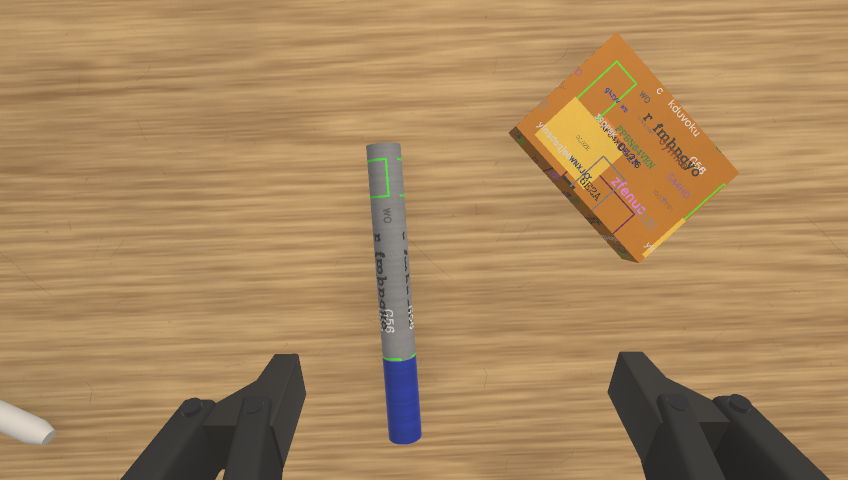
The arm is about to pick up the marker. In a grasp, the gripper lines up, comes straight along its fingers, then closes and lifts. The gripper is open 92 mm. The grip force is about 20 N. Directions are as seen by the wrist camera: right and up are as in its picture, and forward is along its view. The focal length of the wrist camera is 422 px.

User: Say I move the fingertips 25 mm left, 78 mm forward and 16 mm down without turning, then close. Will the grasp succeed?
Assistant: Yes.

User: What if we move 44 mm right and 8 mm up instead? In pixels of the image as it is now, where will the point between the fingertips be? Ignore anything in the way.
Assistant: (605, 347)

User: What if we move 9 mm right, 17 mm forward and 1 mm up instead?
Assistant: (480, 355)
